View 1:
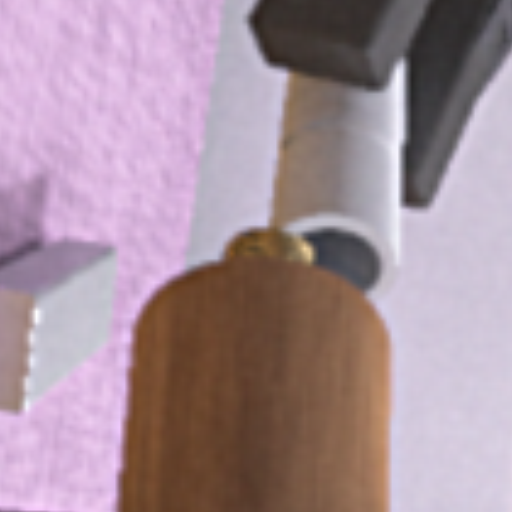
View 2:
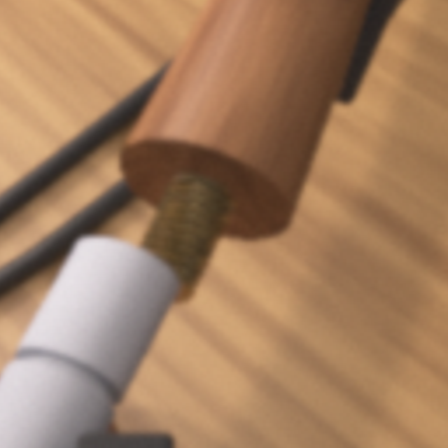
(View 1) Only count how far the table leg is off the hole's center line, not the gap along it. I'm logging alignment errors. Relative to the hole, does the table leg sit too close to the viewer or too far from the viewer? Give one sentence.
It sits too close to the viewer.
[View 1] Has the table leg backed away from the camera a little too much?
No
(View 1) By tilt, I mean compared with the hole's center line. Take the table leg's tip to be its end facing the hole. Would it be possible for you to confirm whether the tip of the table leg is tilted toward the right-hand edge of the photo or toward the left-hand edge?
It is tilted toward the left-hand edge.
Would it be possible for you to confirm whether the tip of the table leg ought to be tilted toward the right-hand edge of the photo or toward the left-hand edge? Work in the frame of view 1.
It ought to be tilted toward the right-hand edge.
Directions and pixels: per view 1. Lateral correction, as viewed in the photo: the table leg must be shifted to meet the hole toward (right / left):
Right
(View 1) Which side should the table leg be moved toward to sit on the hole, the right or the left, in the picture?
right
